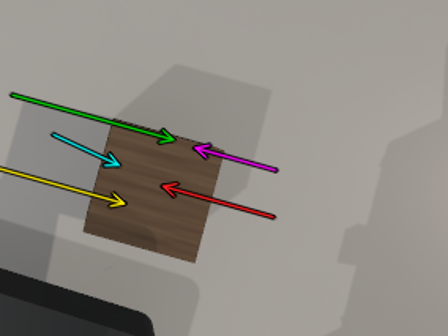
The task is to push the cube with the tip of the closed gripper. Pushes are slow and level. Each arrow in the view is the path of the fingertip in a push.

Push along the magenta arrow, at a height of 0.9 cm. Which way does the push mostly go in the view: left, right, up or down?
left

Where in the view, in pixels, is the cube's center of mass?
[150, 183]

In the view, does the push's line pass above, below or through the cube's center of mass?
Above it

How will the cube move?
It slides, and turns counterclockwise by about 10° (seen from above).
